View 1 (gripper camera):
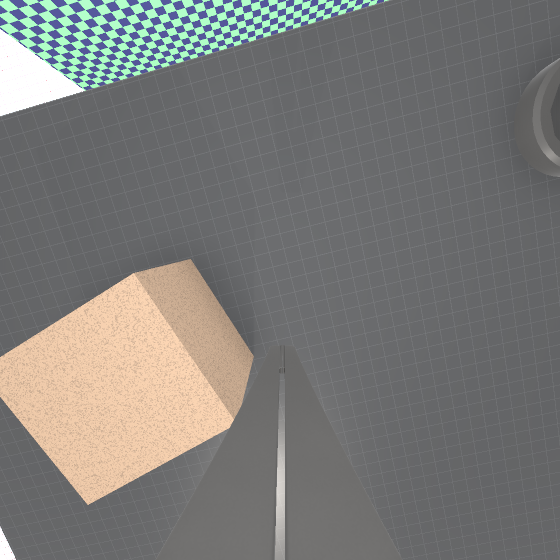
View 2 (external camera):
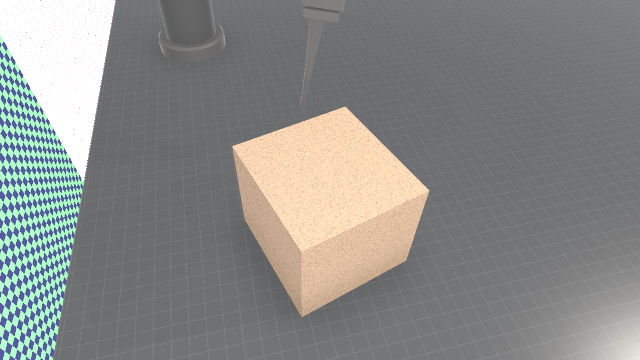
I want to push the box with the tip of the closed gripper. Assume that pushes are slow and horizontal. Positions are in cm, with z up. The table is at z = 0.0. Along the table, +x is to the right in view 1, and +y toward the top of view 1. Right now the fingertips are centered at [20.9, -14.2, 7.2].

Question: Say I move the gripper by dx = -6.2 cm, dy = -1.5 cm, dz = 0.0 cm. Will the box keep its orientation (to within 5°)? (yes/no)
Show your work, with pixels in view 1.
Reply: The push goes from [282, 347] to [189, 368].
In view 1, it goes mostly left.
The center of mass is at [147, 361]. Projected to the push's height, it's at [129, 378].
The push's line passes through the center of mass.
Pushing left, through the center of mass, slides it with almost no turn.
Answer: yes

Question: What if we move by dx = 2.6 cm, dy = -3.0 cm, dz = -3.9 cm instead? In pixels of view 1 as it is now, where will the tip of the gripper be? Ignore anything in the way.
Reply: [314, 364]

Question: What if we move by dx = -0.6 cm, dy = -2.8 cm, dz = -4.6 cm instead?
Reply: [275, 357]

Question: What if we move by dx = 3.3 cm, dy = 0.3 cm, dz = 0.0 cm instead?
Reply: [334, 344]

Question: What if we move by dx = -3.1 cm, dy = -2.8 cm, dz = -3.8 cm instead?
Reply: [244, 361]

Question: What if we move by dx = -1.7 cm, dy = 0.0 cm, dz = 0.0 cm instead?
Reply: [255, 347]

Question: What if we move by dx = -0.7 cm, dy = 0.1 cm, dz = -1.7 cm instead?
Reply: [272, 336]
